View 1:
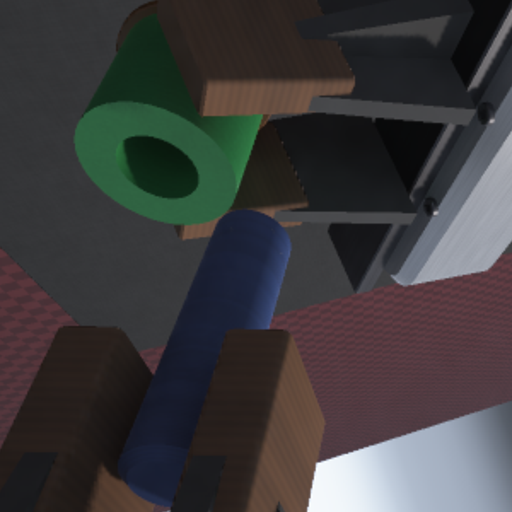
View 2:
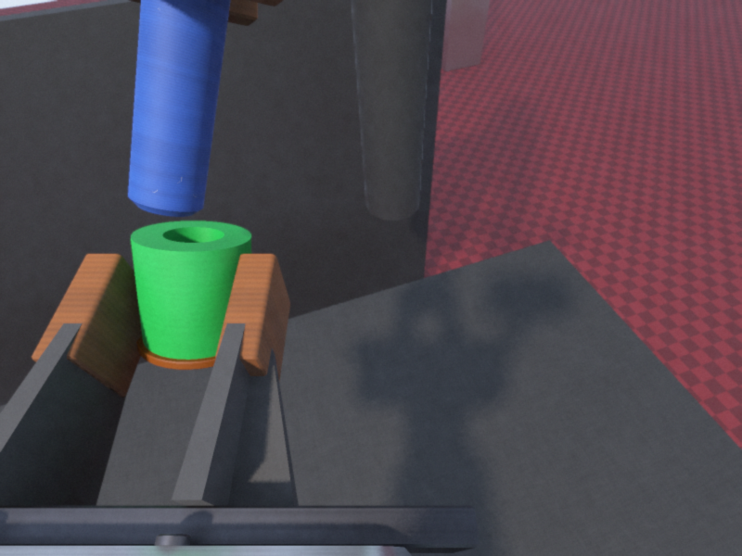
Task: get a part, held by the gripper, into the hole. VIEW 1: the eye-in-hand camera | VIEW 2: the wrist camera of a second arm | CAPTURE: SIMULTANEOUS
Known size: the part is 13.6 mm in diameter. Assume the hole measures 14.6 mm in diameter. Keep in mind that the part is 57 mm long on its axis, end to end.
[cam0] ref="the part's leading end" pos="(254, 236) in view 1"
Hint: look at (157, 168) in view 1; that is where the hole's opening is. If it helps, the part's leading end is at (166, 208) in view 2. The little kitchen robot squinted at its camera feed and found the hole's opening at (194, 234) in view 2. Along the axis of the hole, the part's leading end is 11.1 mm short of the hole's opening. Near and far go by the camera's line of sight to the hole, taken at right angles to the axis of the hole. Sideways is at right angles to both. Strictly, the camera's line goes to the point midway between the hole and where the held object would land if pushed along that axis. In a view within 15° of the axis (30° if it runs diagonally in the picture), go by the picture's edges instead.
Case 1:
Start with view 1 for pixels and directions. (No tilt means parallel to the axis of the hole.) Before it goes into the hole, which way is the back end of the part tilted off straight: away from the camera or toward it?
The back end is tilted 9° toward the camera.

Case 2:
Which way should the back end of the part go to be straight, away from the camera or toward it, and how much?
Away from the camera, 9 degrees.

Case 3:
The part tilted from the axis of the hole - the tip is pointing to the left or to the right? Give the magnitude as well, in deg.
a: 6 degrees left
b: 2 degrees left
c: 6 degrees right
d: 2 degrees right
d

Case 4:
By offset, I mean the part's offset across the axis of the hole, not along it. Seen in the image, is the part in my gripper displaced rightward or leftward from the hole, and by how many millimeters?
Rightward, 19.2 mm

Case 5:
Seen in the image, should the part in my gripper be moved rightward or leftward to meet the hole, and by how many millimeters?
Leftward, 19.2 mm
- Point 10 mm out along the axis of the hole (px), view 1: (141, 205)
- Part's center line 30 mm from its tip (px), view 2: (182, 46)
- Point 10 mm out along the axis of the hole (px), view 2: (191, 195)
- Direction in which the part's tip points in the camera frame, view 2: [-0.26, 0.91, 0.33]
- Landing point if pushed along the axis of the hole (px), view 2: (170, 259)
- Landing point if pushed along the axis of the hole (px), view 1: (267, 195)

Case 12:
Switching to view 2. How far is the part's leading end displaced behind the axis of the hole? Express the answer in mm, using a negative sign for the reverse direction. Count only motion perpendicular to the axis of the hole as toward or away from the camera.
-19.1
